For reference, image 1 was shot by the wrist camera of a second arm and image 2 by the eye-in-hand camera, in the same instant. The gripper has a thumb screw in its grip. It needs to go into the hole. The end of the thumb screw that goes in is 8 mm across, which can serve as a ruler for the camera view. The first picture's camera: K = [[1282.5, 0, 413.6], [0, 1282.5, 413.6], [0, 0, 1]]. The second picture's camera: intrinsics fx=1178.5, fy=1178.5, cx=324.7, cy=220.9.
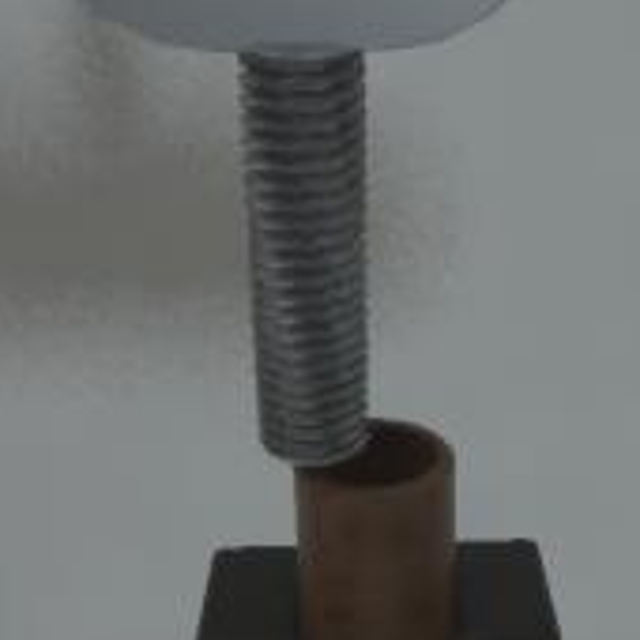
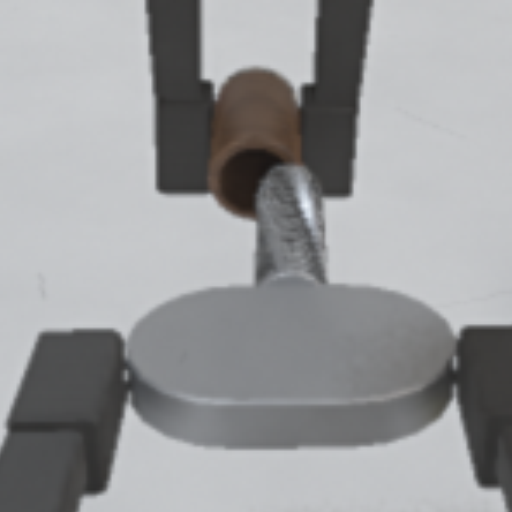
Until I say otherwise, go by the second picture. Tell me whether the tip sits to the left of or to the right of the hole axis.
Right

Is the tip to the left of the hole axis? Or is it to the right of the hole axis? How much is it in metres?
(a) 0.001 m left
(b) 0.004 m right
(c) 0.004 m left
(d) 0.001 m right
b

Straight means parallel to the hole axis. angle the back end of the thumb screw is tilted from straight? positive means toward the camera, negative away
+5°

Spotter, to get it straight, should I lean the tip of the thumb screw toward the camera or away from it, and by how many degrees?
Toward the camera, 5°

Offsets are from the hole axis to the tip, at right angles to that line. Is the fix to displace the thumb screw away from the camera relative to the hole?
No
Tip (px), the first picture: [313, 437]
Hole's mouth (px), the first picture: [374, 454]
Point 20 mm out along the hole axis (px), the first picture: [367, 183]
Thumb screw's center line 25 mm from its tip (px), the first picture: [303, 97]
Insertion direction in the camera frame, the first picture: [0.01, 0.88, 0.47]
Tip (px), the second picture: [290, 192]
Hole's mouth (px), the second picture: [255, 181]
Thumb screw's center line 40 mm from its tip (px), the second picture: [291, 364]
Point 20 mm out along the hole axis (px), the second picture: [254, 266]
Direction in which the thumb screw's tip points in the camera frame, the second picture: [-0.03, -0.42, 0.91]
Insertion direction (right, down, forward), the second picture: [-0.04, -0.49, 0.87]
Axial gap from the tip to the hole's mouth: 0.001 m
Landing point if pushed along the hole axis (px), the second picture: [290, 189]
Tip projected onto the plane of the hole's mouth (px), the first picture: [314, 449]

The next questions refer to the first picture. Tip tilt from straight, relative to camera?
5° away from the camera.
